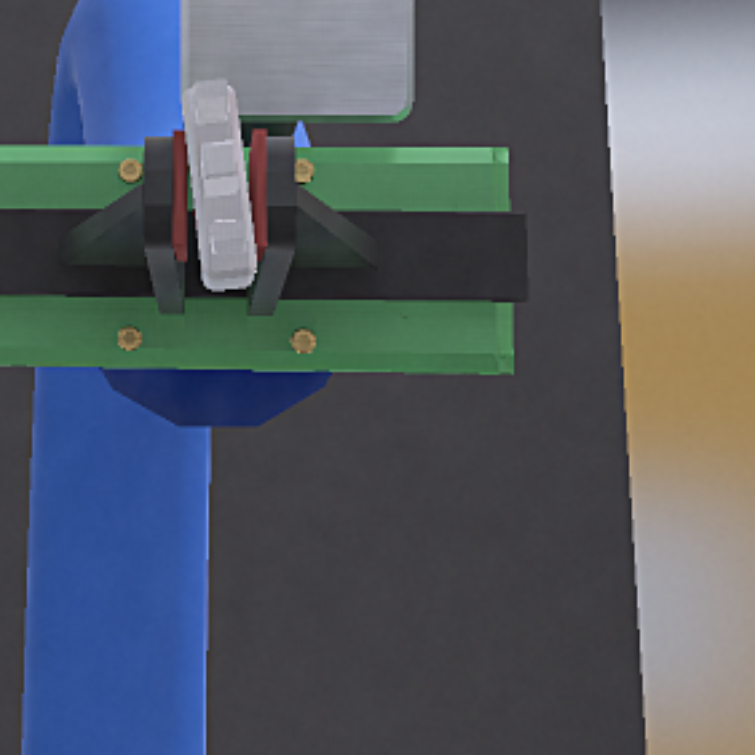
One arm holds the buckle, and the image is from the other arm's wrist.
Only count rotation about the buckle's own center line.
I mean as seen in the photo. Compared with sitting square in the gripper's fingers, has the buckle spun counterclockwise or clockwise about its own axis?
counterclockwise
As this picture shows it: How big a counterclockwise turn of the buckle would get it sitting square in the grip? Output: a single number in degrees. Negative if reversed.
-7
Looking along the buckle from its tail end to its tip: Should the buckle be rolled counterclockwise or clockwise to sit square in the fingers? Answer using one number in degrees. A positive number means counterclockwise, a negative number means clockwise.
7
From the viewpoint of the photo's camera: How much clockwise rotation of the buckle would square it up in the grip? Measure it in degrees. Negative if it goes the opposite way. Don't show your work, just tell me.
7
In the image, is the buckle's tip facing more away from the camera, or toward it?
toward
